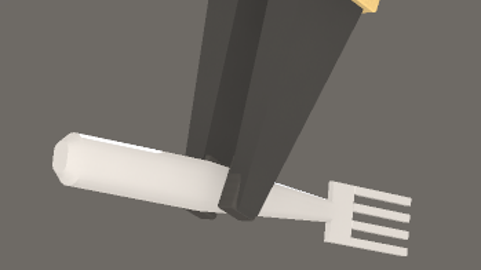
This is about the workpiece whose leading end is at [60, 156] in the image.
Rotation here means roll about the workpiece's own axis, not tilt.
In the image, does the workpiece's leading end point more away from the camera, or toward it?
Toward

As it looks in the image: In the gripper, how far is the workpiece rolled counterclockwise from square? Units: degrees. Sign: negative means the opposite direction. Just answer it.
+2
